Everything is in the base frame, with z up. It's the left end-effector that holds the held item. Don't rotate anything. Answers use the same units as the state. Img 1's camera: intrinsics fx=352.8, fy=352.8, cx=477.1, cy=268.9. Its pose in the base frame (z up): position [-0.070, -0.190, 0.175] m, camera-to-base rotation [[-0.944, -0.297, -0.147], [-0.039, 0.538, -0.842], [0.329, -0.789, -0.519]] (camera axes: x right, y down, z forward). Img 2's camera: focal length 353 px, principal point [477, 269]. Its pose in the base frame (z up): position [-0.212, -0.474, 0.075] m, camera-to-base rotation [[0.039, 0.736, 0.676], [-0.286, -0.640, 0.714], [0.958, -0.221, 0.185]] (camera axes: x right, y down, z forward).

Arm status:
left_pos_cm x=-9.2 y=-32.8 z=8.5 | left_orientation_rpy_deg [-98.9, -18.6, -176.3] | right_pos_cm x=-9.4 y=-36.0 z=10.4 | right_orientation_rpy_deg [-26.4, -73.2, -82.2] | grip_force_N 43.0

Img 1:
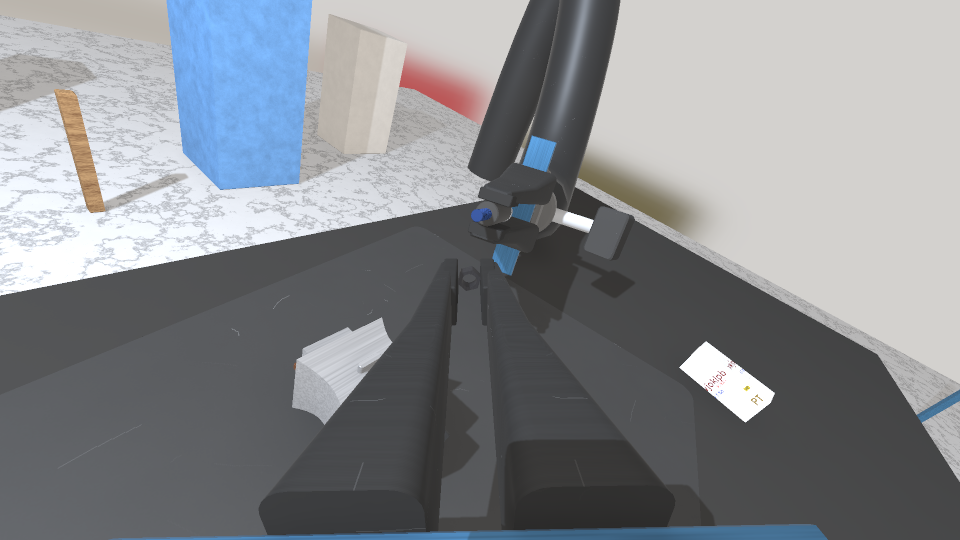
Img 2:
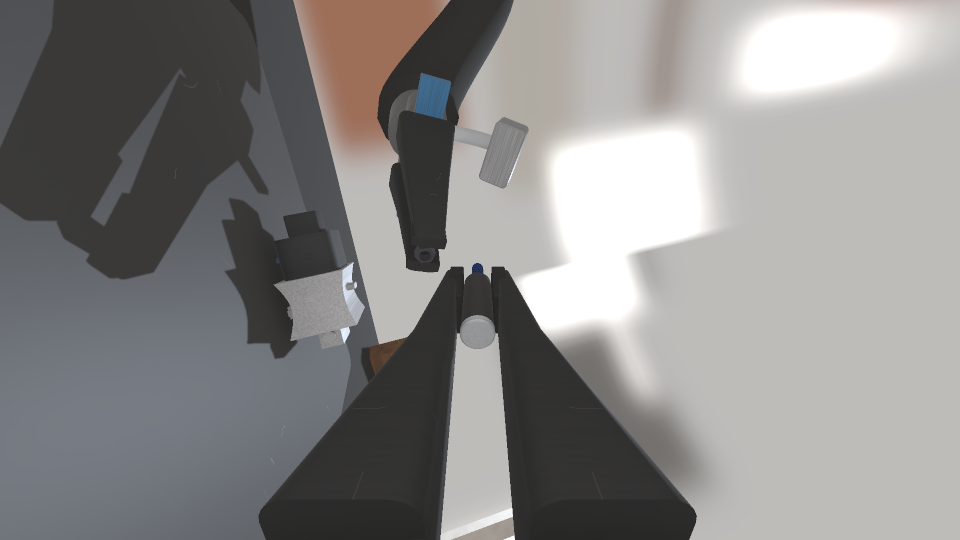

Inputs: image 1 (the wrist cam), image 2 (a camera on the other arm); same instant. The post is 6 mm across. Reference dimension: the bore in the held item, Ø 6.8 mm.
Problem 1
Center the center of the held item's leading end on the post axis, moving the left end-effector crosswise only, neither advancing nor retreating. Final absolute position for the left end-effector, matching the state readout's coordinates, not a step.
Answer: x=-8.6 y=-33.8 z=11.1
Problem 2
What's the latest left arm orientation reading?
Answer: [-98.9, -18.6, -176.3]
